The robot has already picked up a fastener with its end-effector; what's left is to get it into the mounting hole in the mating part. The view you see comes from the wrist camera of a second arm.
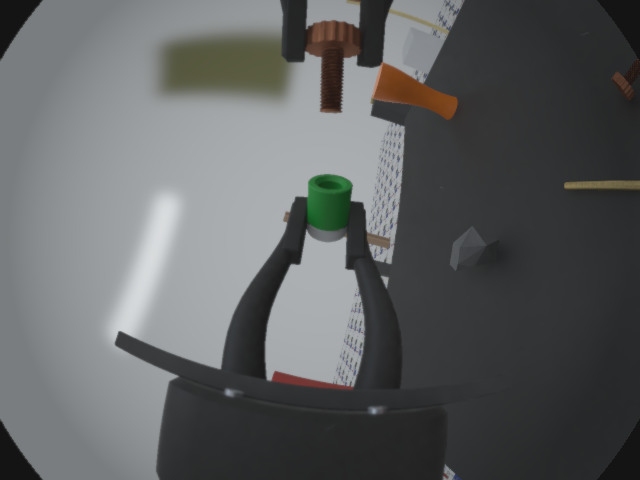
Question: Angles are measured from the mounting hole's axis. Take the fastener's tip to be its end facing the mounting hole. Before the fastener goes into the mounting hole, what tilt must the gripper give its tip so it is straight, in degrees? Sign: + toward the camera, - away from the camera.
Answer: -13°
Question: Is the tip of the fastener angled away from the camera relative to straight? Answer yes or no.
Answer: no
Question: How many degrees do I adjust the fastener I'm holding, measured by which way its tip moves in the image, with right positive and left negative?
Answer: -2°
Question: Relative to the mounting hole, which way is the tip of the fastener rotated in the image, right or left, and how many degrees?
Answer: Right, 2 degrees
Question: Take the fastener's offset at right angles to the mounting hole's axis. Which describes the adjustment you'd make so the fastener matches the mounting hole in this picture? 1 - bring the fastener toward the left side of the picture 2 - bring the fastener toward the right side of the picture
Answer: 2
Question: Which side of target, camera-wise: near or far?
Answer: Near.
